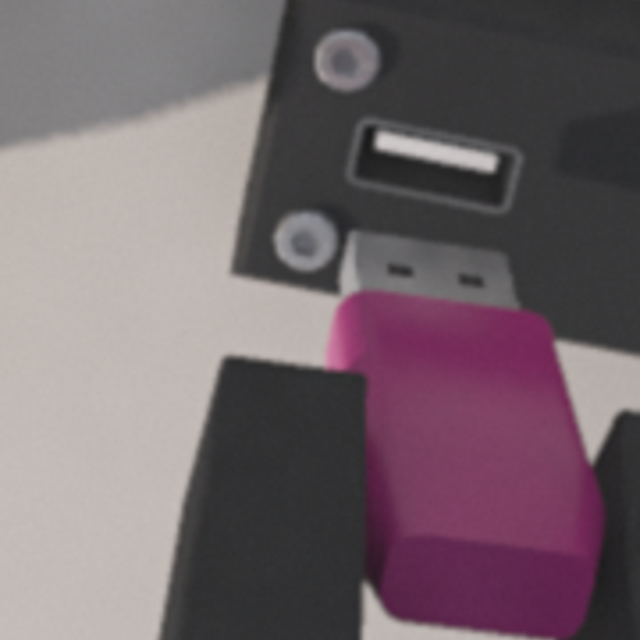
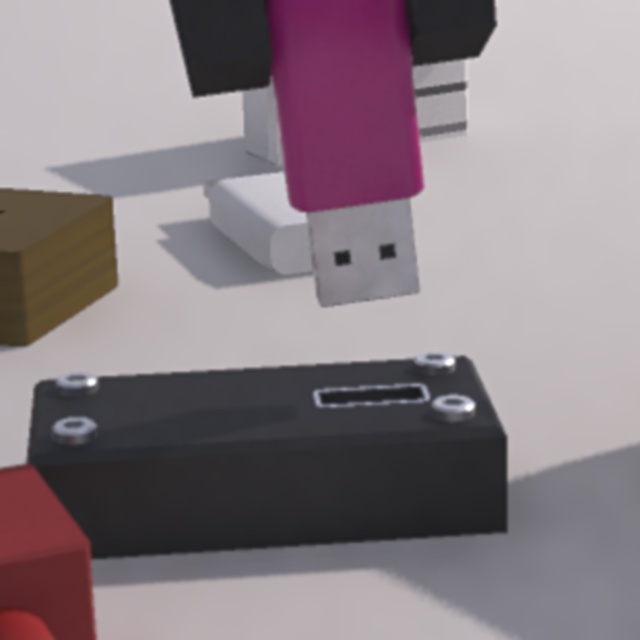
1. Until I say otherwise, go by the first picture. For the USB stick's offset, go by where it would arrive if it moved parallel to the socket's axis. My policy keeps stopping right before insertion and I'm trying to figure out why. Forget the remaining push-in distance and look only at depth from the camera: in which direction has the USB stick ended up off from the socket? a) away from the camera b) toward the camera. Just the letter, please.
a
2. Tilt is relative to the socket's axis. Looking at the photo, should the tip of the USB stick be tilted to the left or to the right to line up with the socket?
To the right.
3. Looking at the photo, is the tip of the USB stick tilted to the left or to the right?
To the left.
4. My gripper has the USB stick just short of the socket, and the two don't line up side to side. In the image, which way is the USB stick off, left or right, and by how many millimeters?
Left, 1 mm
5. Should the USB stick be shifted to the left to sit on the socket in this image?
No
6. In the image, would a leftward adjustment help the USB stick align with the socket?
No
